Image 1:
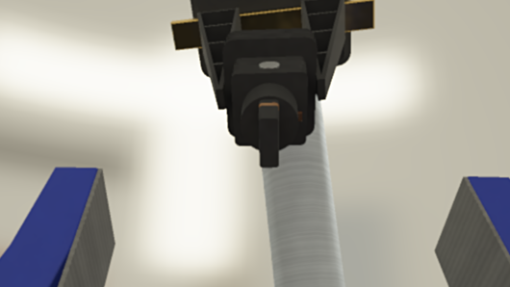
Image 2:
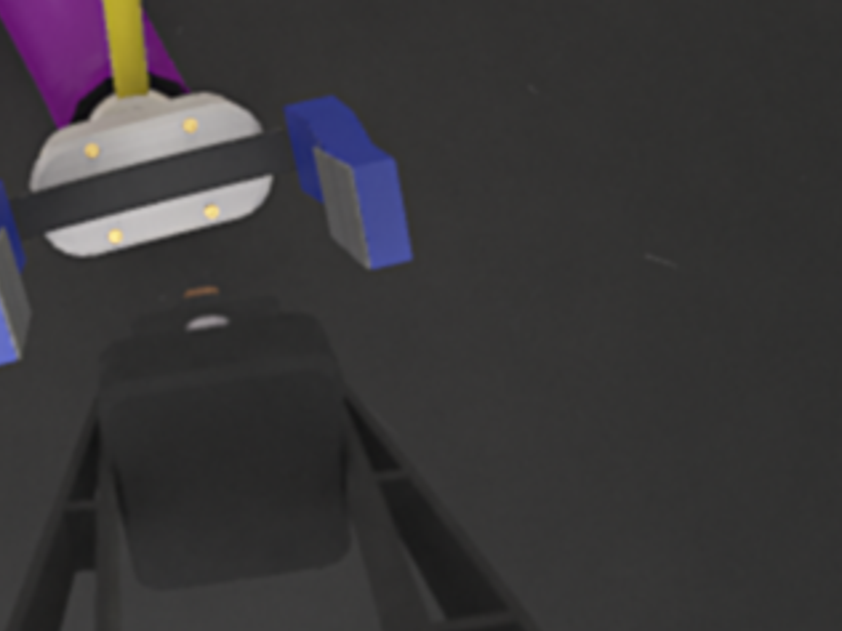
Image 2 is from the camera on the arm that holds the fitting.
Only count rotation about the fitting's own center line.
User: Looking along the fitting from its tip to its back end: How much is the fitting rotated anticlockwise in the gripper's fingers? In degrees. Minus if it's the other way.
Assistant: -4

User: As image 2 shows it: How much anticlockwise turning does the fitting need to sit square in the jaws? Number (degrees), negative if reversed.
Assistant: -4

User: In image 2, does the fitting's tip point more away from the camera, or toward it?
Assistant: Away
